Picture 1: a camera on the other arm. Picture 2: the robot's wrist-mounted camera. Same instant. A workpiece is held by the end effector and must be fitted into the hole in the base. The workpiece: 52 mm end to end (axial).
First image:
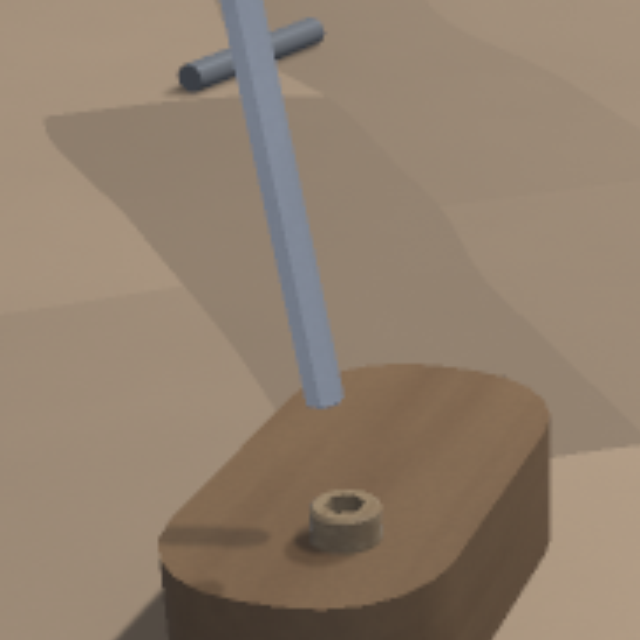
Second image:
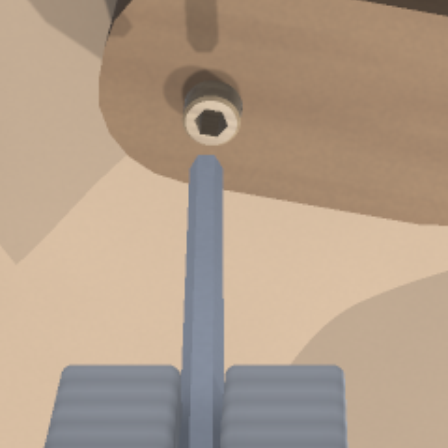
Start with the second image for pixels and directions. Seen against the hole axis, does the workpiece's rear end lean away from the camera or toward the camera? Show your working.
Tip at (206, 167)
30 mm back along its center line: (203, 321)
If it were straight, that would be at (180, 364)
The difference has a component of 42.3 px toward the camera
At about 8.98 px/mm, that's 42.3 / 8.98 = 4.7 mm
Its rear end leans asin(4.7 / 30) = 9° that way, so its tip points away from the camera
So: toward
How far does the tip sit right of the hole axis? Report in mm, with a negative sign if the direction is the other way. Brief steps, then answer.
Tip at (206, 167), hole at (211, 123)
Gap along the axis ≈ 10.4 mm
Pushed straight in, it lands at (213, 113)
Its miss has a component of 0.7 px right
Scale that way ≈ 8.76 px/mm
Offset = 0.7 / 8.76 = 0.1 mm
So: 0.1
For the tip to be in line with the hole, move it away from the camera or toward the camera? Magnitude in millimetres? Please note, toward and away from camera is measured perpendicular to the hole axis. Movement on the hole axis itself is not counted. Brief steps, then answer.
The second image: tip at (206, 167), hole at (211, 123)
The first image: tip at (325, 403), hole at (344, 503)
Let g be the gap along the axis, d the offset away from the second image's camera, and s the offset to the right in the second image
s ≈ 0.1 mm
In the second image it looks 4.7 mm out along the axis: 0.55 g + 0.83 d = 4.7
In the first image it looks 9.4 mm out along the axis: 0.88 g - 0.16 d + 0.45 s = 9.4
Solving: g = 10.4 mm, d = -1.2 mm
So: away, 1.2 mm
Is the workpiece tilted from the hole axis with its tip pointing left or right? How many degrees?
left, 3°
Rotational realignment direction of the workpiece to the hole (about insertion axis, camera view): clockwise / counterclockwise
clockwise
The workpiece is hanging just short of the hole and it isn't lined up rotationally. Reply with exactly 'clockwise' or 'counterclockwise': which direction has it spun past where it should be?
counterclockwise
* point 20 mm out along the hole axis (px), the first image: (333, 308)
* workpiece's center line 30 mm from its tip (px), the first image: (258, 80)
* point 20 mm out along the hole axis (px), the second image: (197, 233)
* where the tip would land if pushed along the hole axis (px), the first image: (332, 502)
